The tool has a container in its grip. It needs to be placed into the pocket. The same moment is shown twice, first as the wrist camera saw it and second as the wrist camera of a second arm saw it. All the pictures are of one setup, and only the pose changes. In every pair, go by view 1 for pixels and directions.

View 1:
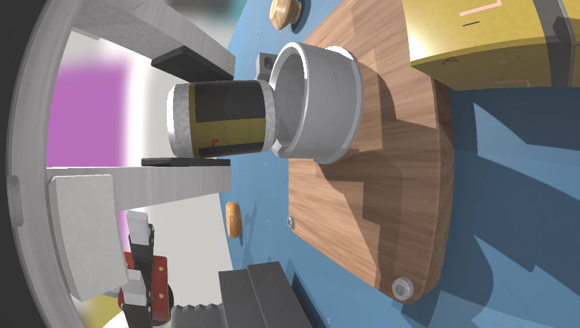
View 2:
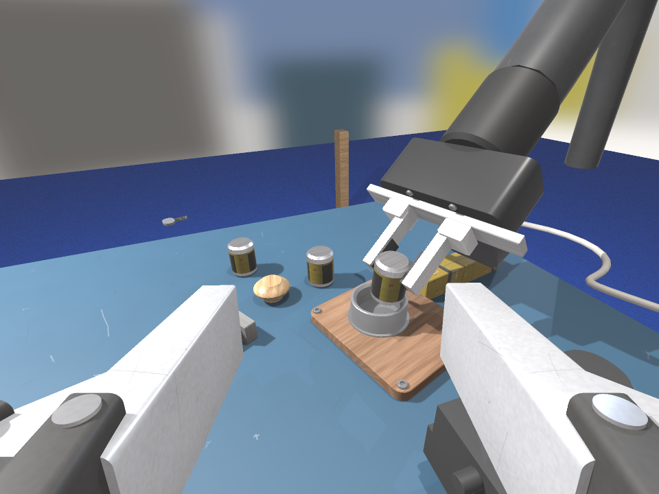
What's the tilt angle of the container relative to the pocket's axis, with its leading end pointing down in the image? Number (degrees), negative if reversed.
-6
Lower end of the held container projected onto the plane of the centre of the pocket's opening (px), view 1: (282, 116)

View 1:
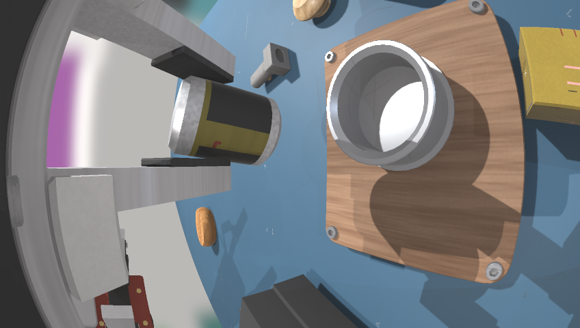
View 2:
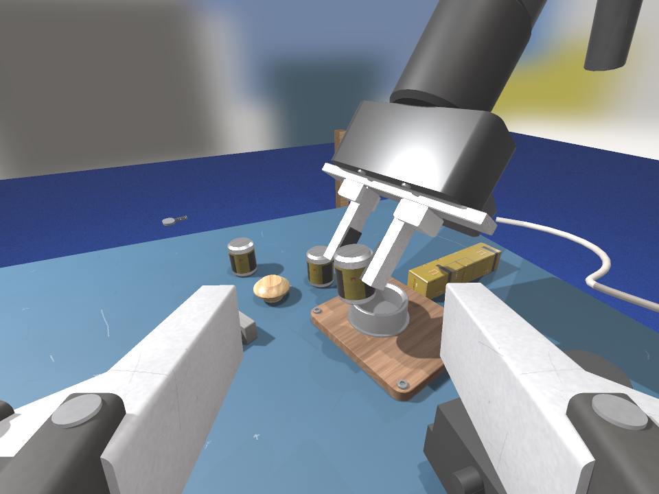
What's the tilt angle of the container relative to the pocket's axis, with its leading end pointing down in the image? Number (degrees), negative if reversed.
+7
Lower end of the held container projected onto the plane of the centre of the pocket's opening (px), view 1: (310, 136)

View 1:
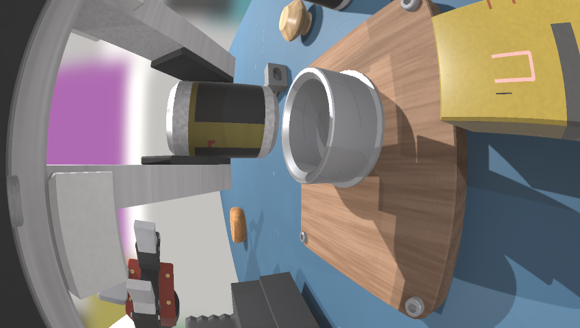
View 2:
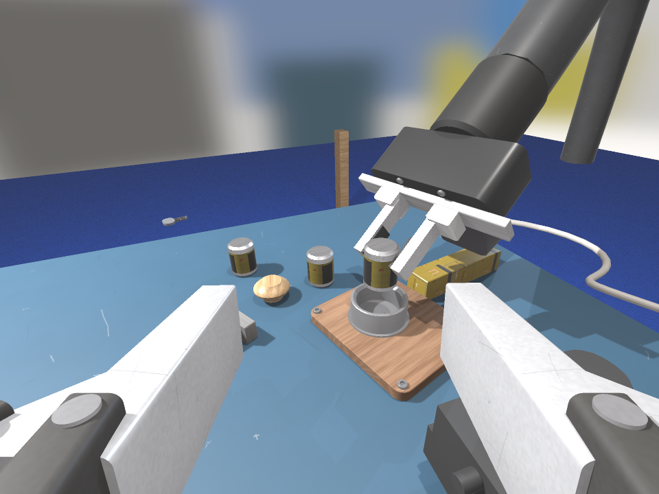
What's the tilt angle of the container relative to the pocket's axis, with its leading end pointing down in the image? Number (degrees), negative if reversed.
0
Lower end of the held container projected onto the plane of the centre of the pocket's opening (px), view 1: (301, 124)

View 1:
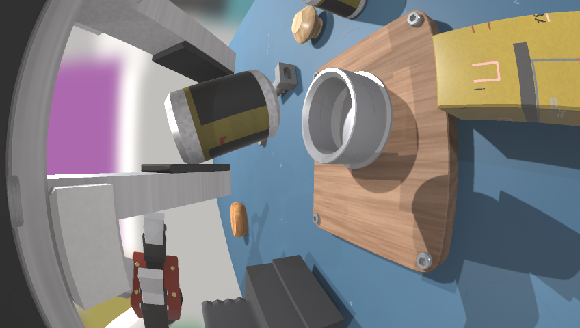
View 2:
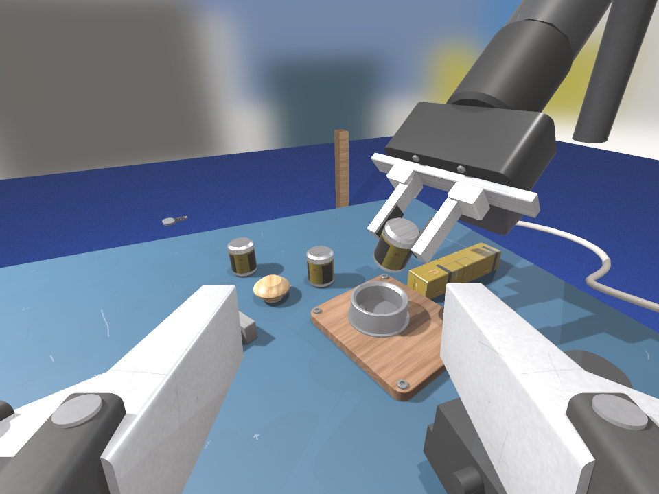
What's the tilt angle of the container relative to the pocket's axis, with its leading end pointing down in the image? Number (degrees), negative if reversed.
-20
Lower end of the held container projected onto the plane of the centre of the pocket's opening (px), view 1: (333, 111)

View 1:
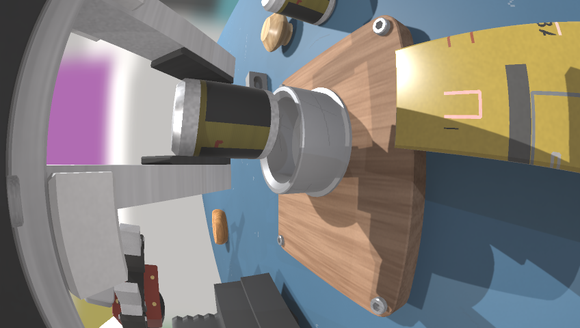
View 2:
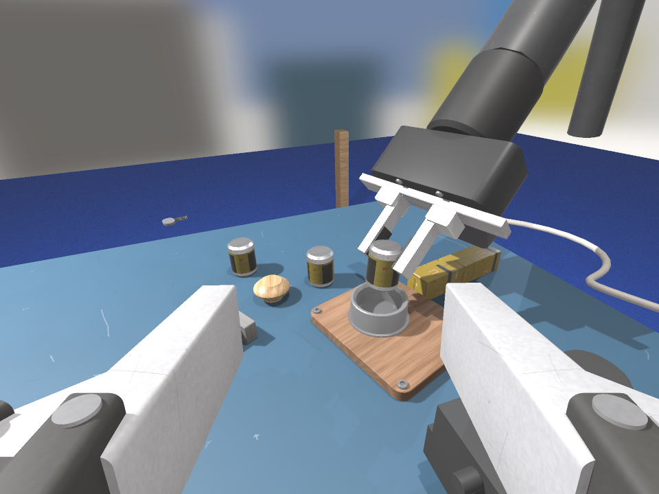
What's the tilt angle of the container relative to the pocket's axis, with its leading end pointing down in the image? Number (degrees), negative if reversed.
+1
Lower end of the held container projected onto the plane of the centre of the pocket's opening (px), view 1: (282, 126)

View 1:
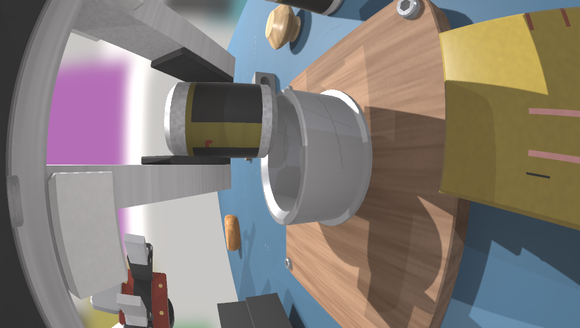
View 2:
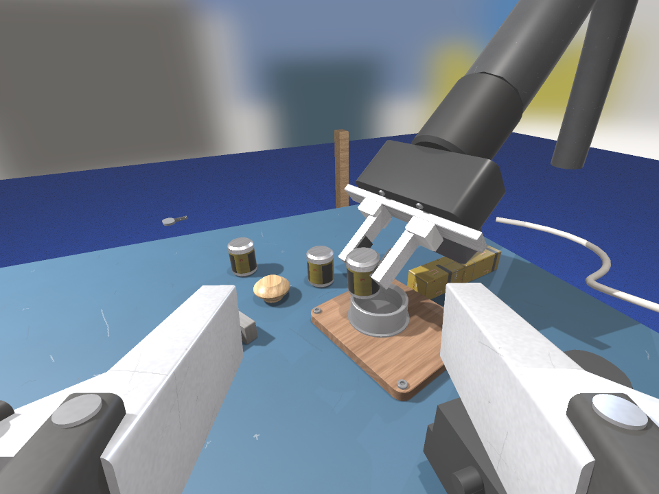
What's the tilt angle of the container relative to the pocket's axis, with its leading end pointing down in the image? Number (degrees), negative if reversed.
-1
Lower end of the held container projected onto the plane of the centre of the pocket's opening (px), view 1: (272, 121)
